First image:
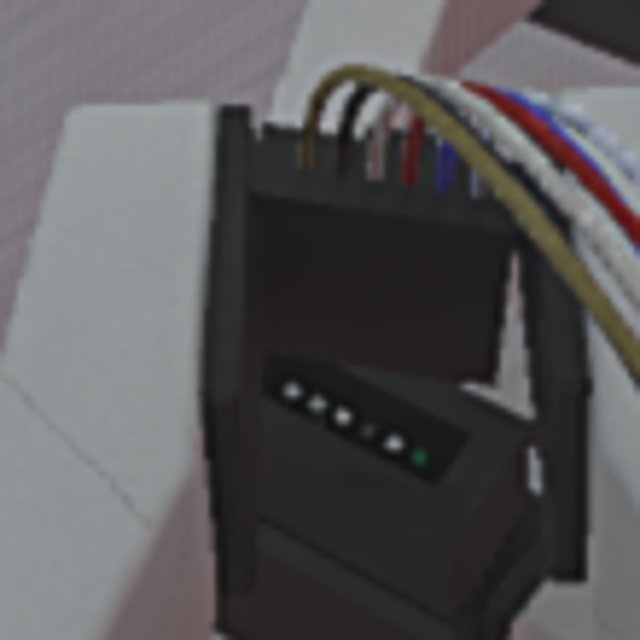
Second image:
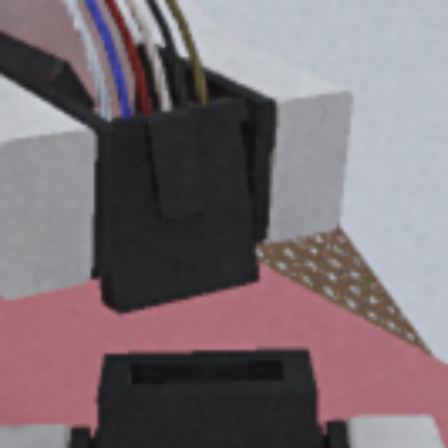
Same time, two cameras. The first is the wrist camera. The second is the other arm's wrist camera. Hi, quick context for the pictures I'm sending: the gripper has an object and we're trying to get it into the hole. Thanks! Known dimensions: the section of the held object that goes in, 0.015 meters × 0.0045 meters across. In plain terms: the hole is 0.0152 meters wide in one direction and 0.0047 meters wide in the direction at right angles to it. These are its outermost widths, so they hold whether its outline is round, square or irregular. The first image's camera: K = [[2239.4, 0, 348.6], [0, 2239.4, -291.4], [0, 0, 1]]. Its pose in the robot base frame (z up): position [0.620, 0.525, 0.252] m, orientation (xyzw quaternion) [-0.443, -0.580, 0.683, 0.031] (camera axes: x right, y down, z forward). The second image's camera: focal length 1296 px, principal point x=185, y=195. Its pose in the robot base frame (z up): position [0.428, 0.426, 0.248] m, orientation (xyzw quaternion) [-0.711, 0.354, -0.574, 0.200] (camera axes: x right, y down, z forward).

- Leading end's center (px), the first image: x=383, y=341
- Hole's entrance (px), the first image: x=355, y=409
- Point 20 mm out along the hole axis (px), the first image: x=351, y=200
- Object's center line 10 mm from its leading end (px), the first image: x=388, y=254
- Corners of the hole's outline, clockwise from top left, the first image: x=279, y=336, x=473, y=434, x=436, y=487, x=240, y=384
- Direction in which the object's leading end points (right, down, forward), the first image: [-0.02, 0.72, 0.69]
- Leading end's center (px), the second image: x=182, y=294
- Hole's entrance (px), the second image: x=206, y=372
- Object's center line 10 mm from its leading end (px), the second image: x=168, y=195
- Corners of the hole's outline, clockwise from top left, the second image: x=131, y=364, x=281, y=360, x=284, y=380, x=129, y=384
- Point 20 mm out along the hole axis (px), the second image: x=201, y=178
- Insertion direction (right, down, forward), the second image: [0.03, 0.96, 0.28]
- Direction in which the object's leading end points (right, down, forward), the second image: [0.13, 0.98, 0.17]
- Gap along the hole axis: 8.3 mm
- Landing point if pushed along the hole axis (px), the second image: x=184, y=372
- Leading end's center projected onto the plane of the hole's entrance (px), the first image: x=383, y=423
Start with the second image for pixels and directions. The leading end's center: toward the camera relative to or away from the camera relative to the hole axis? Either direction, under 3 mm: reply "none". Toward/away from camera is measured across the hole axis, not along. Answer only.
none
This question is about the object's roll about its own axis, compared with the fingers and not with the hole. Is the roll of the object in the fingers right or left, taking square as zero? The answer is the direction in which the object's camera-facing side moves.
Left
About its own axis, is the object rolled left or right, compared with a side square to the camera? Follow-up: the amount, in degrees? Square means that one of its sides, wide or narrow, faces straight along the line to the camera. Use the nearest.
20° right
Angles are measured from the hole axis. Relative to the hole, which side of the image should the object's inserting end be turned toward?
Left
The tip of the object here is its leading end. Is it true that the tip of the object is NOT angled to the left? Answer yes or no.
yes
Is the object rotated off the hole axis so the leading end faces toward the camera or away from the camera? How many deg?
6° toward
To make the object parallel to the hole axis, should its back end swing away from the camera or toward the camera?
Toward
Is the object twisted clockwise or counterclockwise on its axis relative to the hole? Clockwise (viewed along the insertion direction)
Counterclockwise
